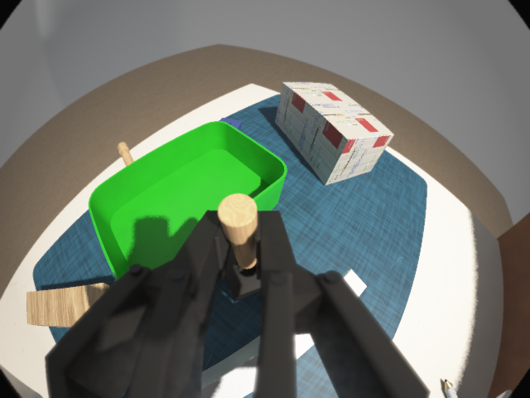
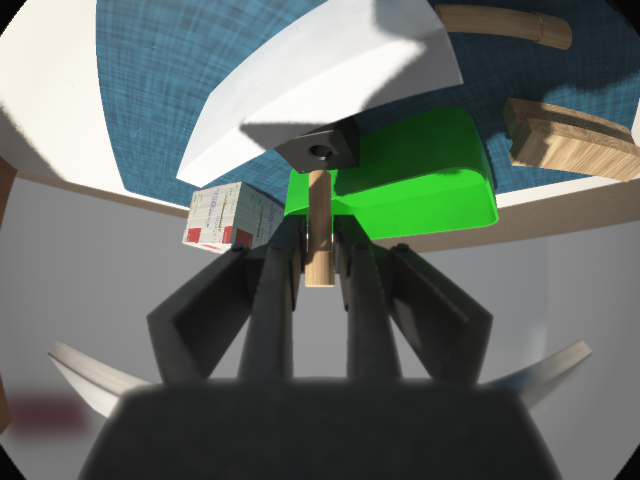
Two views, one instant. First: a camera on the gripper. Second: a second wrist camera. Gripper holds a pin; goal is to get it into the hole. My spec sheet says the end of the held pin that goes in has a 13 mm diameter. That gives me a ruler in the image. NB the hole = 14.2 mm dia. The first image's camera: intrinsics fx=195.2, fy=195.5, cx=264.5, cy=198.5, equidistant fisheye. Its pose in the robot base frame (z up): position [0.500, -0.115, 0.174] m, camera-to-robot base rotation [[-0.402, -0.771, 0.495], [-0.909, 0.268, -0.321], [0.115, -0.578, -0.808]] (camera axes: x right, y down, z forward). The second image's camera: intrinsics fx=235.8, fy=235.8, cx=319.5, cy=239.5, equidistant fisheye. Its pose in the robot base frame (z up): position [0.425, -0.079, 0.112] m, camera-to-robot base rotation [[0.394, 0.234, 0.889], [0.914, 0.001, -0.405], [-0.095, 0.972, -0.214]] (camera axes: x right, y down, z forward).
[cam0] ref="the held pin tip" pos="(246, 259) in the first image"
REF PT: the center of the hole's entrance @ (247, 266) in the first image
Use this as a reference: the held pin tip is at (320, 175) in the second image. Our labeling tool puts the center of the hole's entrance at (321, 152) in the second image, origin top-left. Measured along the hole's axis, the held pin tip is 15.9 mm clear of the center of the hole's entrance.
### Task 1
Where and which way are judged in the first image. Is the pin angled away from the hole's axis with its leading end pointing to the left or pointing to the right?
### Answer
Right
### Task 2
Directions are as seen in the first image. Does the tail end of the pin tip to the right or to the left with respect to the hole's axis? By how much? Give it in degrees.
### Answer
5° left
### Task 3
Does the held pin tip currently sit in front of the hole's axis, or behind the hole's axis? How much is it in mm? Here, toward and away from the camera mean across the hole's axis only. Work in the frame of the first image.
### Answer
0.3 mm behind
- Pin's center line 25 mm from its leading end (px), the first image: (244, 246)
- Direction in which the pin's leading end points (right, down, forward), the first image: [-0.02, 0.58, 0.81]
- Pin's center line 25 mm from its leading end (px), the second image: (320, 215)
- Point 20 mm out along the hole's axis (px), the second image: (317, 181)
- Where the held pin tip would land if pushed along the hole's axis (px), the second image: (322, 153)
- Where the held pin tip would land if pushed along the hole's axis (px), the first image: (246, 266)
